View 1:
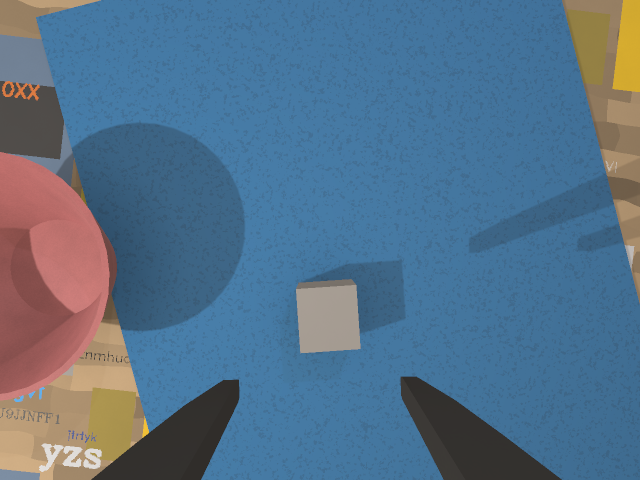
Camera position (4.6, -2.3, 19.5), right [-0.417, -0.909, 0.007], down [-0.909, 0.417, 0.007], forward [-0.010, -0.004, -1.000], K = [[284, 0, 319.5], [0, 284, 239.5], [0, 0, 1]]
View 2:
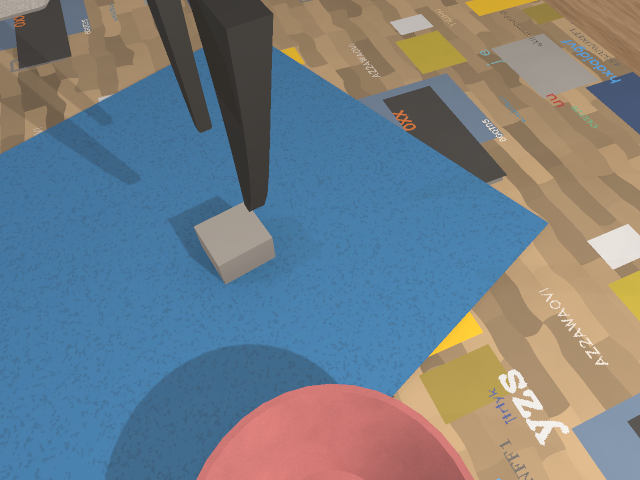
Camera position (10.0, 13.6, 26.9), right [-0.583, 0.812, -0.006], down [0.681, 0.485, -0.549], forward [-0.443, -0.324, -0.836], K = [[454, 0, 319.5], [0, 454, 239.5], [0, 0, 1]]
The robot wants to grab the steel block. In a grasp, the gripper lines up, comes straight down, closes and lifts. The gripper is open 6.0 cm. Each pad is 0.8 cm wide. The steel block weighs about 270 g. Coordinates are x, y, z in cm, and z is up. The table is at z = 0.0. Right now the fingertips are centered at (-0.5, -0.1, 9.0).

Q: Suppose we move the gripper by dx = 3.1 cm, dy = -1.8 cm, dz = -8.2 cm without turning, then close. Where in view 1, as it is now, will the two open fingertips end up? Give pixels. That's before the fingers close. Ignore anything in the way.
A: (278, 269) and (369, 268)

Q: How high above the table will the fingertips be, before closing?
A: 0.8 cm

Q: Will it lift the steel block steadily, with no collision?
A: No.

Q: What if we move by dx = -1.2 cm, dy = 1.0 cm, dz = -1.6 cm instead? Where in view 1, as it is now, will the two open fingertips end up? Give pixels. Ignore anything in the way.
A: (240, 404) and (380, 402)

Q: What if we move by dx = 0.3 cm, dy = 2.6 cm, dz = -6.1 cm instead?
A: (225, 347) and (327, 345)
